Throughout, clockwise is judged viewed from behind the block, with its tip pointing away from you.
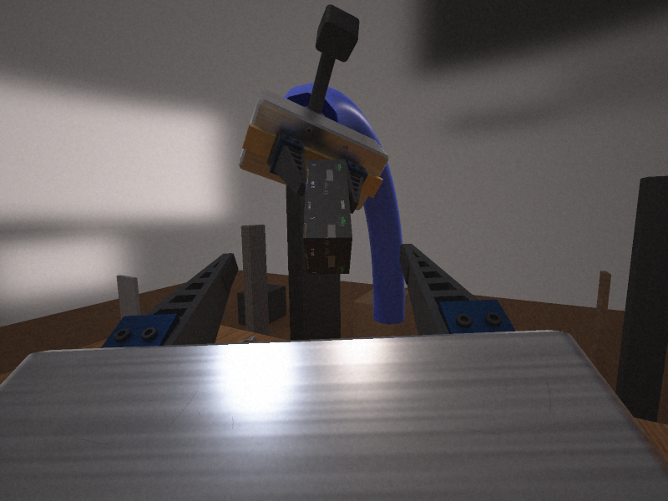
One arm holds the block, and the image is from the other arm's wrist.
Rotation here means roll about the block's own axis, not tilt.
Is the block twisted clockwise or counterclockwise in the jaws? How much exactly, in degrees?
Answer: clockwise, 26 degrees
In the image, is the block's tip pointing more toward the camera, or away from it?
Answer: toward
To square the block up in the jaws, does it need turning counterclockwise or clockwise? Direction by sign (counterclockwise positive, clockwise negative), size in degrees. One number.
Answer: 26
